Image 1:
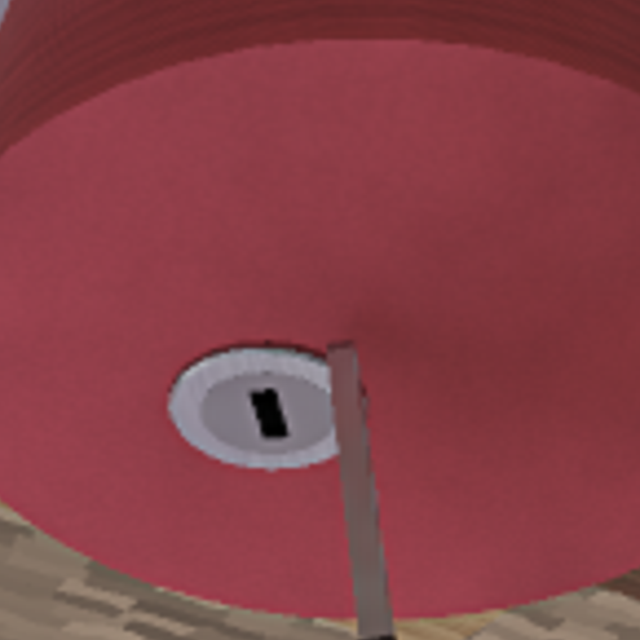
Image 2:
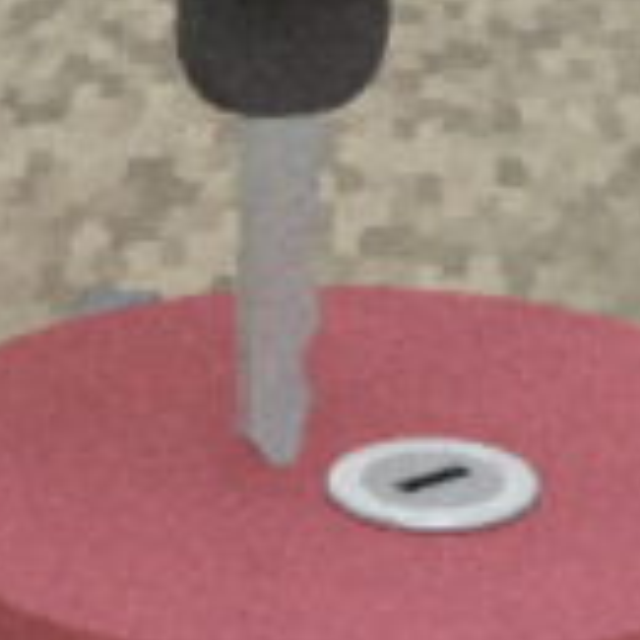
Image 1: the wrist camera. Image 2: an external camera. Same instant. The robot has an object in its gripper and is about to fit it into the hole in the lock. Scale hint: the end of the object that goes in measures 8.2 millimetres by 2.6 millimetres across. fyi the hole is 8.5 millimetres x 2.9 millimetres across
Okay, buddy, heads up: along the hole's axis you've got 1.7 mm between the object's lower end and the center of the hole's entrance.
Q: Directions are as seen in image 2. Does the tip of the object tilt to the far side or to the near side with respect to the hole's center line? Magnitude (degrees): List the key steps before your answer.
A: Tip at (276, 461)
30 mm back along its center line: (282, 149)
If it were straight, that would be at (278, 161)
The difference has a component of 15.7 px to the far side
At about 3.33 px/mm, that's 15.7 / 3.33 = 4.7 mm
Its rear end leans asin(4.7 / 30) = 9° that way, so its tip points to the near side
Answer: near side, 9°
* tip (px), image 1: (342, 348)
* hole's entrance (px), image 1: (269, 414)
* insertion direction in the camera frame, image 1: [-0.10, -0.74, 0.67]
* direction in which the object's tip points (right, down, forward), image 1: [-0.22, -0.79, 0.57]
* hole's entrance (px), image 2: (432, 479)
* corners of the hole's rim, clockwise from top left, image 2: (388, 485), (457, 464), (475, 474), (407, 495)
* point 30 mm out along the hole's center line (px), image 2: (441, 180)
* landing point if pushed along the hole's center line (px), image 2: (276, 476)
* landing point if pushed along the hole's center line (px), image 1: (342, 335)
